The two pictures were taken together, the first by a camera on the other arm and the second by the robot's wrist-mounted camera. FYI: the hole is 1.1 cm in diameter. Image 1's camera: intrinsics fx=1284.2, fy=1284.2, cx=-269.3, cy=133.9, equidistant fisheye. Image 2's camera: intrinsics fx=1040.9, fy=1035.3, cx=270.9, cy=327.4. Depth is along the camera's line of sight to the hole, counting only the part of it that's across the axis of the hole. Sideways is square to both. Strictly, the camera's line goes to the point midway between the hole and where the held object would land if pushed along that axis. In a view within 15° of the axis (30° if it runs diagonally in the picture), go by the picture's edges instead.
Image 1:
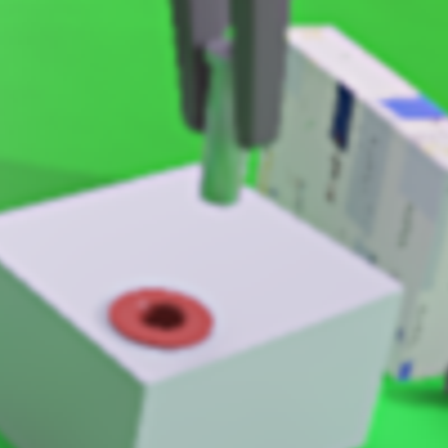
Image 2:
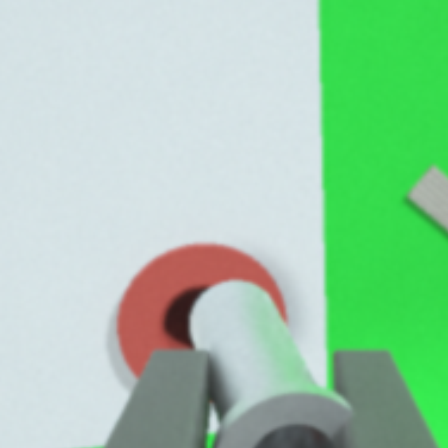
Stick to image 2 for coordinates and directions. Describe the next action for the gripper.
Move the held piece 3.7 mm to the left and 10.2 mm further from the camera. Then push it straight in.
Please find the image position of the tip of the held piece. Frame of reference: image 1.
[218, 196]
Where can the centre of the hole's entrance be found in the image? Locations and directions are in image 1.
[161, 314]
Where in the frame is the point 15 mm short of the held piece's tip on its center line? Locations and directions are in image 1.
[227, 131]
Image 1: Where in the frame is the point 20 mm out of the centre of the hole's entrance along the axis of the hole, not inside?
[173, 232]
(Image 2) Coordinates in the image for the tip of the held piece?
[234, 322]
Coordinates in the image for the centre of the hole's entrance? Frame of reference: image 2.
[203, 327]
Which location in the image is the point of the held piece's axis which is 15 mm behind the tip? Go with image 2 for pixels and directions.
[256, 377]
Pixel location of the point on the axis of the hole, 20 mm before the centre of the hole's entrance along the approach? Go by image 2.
[223, 387]
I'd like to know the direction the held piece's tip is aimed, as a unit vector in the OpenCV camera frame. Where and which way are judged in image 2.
[-0.18, -0.36, 0.91]
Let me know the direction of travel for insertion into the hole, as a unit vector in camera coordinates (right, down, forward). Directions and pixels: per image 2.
[-0.18, -0.36, 0.91]
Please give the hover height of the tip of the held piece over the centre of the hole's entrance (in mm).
26.3 mm
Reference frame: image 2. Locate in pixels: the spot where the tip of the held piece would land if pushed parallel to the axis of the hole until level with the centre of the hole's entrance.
[205, 252]
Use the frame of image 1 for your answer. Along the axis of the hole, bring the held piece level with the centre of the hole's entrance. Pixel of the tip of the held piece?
[202, 304]
